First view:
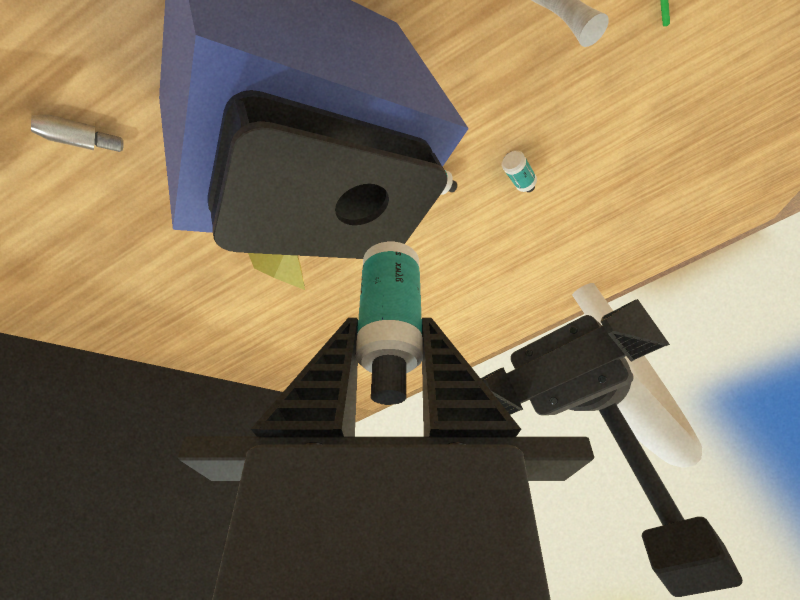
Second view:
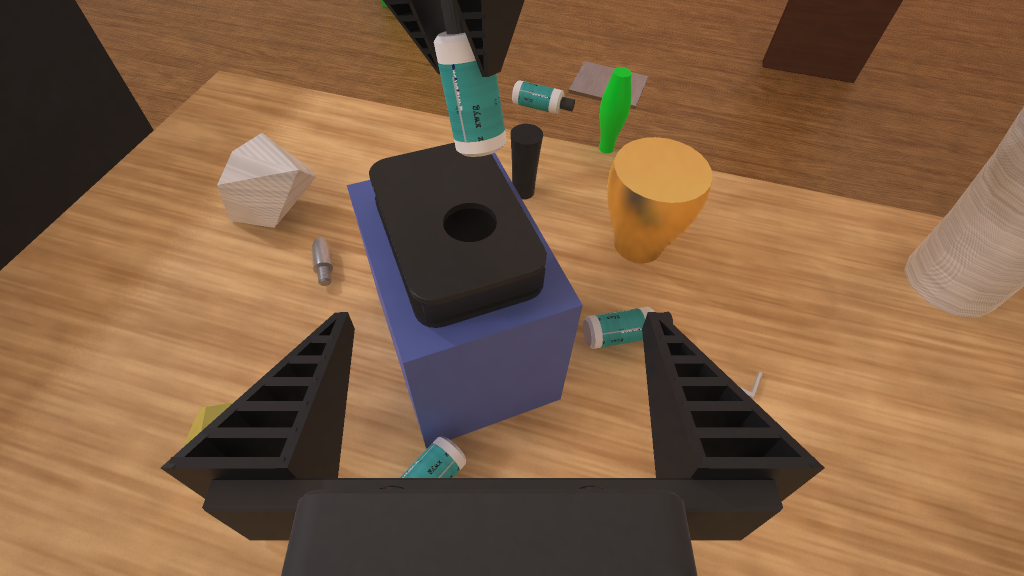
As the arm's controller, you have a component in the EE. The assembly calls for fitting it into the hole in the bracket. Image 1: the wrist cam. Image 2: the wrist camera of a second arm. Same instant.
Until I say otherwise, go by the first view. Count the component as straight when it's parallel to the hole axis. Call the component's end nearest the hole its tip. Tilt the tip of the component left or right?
Left
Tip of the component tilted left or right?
Right
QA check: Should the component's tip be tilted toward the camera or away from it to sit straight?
The tip should be tilted 13° toward the camera.
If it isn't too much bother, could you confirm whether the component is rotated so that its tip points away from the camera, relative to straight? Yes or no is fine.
Yes
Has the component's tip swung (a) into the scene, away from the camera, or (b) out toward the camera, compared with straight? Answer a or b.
a
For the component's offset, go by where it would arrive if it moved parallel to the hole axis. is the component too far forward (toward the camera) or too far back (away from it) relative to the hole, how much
too far forward, 8.9 mm
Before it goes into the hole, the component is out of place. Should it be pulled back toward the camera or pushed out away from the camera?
Pushed out
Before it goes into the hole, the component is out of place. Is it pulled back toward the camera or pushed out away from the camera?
Pulled back
